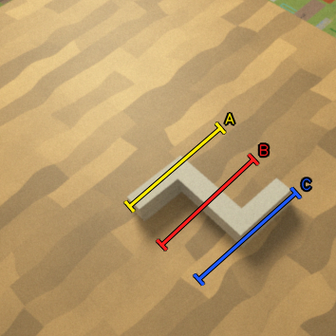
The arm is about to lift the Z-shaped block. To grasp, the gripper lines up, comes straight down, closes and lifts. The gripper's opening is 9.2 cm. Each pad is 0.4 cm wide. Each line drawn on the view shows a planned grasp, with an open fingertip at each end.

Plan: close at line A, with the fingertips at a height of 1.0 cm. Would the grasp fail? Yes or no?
Yes
